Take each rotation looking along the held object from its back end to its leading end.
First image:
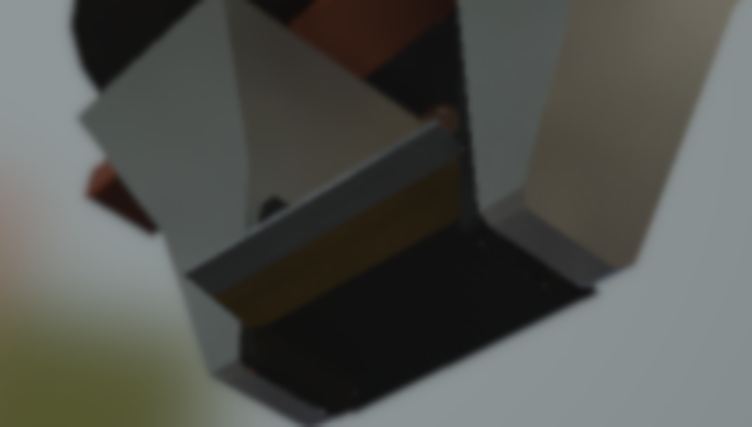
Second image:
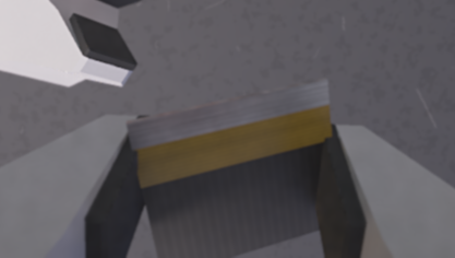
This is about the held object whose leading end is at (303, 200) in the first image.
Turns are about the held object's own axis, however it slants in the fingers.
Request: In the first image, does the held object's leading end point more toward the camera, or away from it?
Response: Toward
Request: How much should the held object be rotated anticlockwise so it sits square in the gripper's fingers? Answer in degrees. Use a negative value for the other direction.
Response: 10
